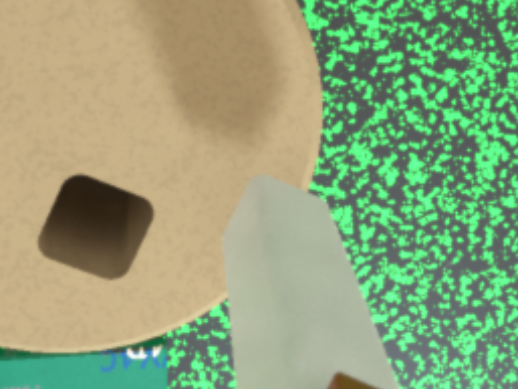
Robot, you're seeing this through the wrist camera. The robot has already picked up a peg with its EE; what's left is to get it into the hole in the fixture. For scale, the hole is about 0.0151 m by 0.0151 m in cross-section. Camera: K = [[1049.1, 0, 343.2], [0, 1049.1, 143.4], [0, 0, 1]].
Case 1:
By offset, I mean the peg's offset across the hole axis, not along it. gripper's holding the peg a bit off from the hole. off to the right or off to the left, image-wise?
to the right
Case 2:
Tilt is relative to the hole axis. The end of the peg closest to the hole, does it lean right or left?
It leans right.
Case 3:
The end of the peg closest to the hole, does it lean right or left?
It leans right.
